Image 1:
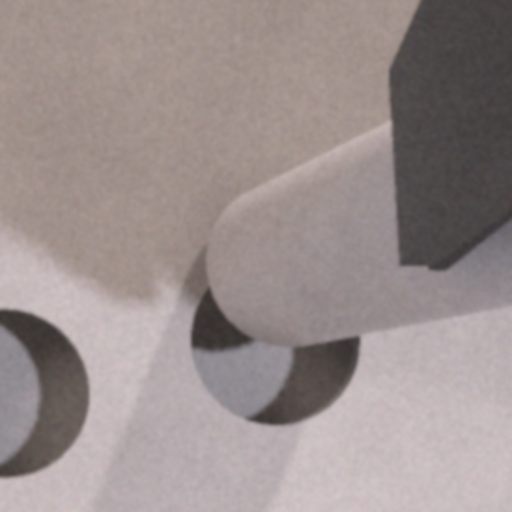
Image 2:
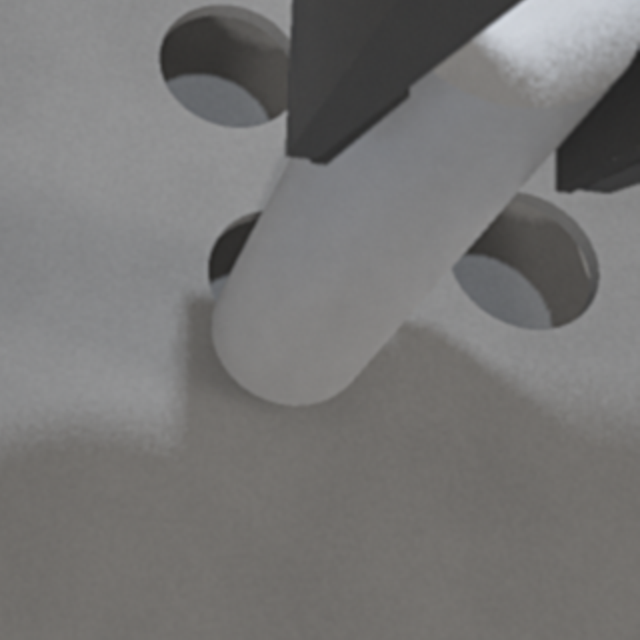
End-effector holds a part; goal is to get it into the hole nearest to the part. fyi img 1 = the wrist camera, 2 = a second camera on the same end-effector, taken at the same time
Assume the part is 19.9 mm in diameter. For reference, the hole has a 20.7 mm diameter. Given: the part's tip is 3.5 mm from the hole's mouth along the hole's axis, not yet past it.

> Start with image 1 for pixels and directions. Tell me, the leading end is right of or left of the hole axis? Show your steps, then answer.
Leading end at (287, 264), hole at (275, 340)
Gap along the axis ≈ 3.5 mm
Pushed straight in, it lands at (280, 266)
Its miss has a component of 6.5 px right
Scale that way ≈ 8.21 px/mm
Offset = 6.5 / 8.21 = 0.8 mm
Final answer: right
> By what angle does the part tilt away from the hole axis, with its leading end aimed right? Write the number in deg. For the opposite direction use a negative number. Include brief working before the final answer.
Leading end at (287, 264)
30 mm back along its center line: (378, 233)
If it were straight, that would be at (354, 247)
The difference has a component of 25.1 px right
At about 9.67 px/mm, that's 25.1 / 9.67 = 2.6 mm
Its rear end leans asin(2.6 / 30) = 5° that way, so its leading end points left
Final answer: -5
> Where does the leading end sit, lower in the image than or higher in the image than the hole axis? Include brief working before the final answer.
Leading end at (287, 264), hole at (275, 340)
Gap along the axis ≈ 3.5 mm
Pushed straight in, it lands at (280, 266)
Its miss has a component of 74.3 px up in the image
Scale that way ≈ 8.2 px/mm
Offset = 74.3 / 8.2 = 9.1 mm
Final answer: higher
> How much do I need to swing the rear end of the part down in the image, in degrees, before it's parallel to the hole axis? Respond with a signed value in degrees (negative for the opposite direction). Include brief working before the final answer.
Leading end at (287, 264)
30 mm back along its center line: (378, 233)
If it were straight, that would be at (354, 247)
The difference has a component of 14.0 px up in the image
At about 9.63 px/mm, that's 14.0 / 9.63 = 1.5 mm
Its rear end leans asin(1.5 / 30) = 3° that way, so its leading end points down in the image
Final answer: 3
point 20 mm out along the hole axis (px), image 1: (316, 337)
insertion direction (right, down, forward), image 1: [0.02, 0.07, 1.00]
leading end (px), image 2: (288, 332)
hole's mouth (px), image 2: (283, 279)
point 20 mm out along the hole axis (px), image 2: (331, 218)
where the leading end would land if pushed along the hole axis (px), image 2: (280, 341)
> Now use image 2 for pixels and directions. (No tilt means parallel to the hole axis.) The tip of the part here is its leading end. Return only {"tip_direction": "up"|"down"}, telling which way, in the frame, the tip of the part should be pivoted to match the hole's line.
{"tip_direction": "down"}
